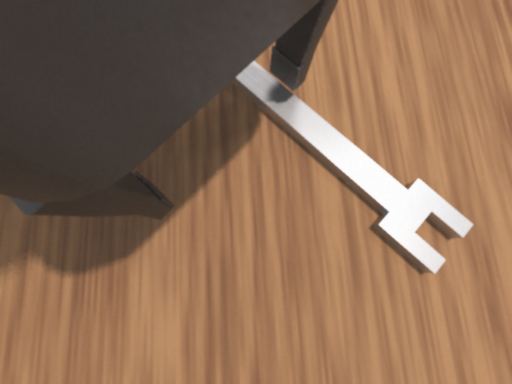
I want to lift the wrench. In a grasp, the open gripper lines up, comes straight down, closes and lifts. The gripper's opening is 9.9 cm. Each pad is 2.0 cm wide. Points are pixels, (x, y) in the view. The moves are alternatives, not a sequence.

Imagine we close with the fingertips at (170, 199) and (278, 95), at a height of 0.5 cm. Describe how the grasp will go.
A finger hits the wrench on the way in.

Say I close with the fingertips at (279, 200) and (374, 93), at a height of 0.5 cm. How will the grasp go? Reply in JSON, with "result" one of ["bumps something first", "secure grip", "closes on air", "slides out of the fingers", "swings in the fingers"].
{"result": "secure grip"}

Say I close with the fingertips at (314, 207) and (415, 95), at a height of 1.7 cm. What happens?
The fingers miss it, and close on air.

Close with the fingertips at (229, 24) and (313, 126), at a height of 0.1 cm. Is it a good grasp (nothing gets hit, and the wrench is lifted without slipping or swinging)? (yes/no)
no
